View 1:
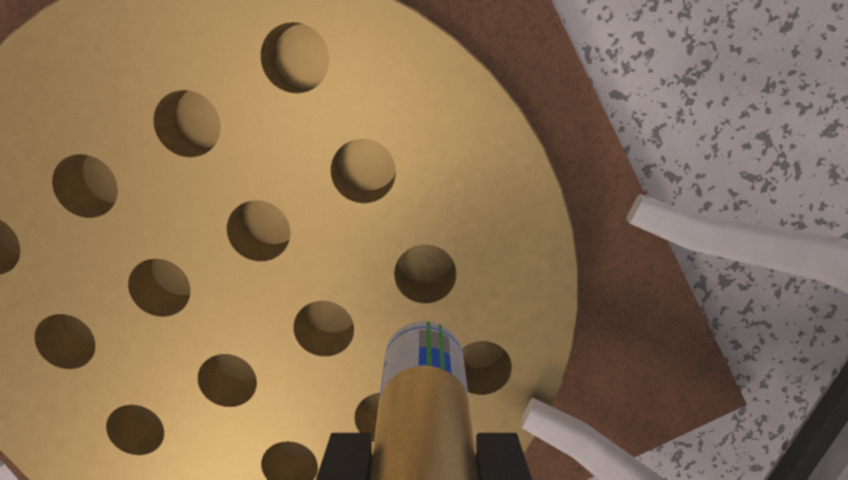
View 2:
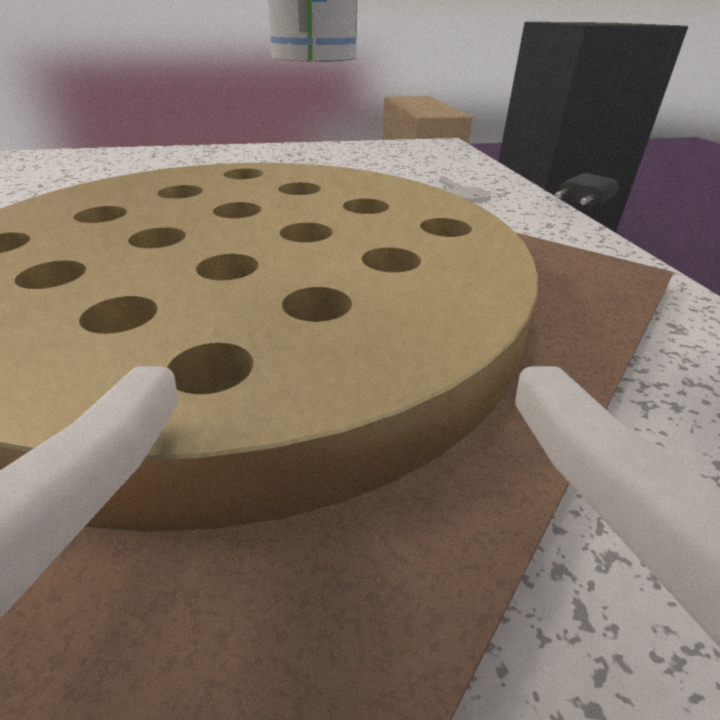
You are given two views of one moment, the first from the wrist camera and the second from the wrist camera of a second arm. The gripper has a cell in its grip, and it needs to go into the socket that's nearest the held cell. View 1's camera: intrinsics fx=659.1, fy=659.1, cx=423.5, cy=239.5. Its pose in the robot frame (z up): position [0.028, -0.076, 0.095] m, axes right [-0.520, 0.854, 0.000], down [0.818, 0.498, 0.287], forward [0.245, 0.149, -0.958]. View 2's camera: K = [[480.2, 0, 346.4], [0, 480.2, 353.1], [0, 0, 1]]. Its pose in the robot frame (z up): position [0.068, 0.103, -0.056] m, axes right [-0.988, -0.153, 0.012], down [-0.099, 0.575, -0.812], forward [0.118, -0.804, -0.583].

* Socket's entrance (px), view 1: (425, 274)
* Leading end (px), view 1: (423, 356)
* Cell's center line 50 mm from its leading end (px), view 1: (423, 472)
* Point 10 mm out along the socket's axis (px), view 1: (425, 283)
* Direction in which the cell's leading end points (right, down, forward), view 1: [0.00, -0.29, 0.96]
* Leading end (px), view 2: (314, 58)
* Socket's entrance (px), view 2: (317, 303)
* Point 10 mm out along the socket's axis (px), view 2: (316, 276)
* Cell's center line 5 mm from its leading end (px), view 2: (313, 34)
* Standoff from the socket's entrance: 69.3 mm
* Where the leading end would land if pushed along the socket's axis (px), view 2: (320, 301)
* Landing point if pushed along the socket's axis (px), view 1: (423, 271)
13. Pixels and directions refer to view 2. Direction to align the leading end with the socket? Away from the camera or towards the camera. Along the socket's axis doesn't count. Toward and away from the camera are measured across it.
Towards
